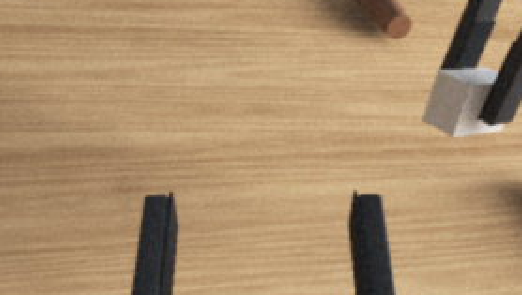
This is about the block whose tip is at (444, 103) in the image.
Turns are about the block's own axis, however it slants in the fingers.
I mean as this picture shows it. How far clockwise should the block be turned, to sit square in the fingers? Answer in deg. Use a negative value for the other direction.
6.4
